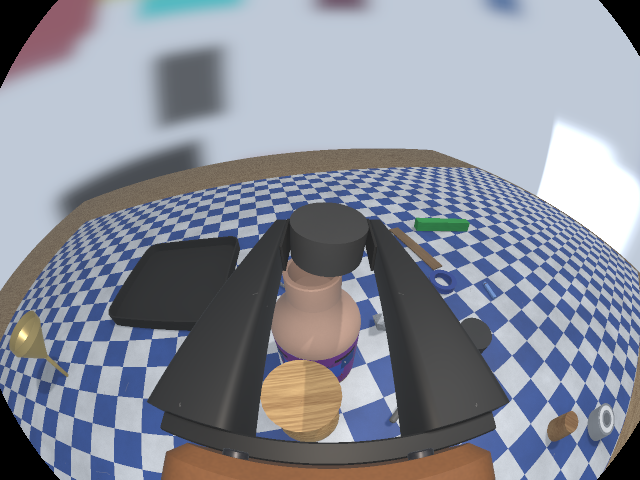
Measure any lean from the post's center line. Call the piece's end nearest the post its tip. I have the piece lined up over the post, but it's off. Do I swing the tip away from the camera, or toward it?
Toward the camera.
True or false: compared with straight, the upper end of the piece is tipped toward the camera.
True
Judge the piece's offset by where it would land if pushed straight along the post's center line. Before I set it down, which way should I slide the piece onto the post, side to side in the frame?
Left
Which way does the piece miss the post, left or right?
right
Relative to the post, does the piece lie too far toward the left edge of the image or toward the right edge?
It lies too far toward the right edge.
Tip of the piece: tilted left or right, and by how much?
Left by 4°
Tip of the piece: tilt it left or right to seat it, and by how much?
Right by 4°
